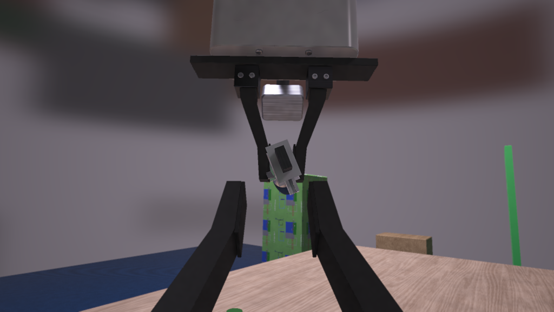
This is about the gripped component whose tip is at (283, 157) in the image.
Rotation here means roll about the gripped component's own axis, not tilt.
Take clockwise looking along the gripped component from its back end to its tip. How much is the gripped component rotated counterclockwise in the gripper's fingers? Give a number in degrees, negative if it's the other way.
-22.4
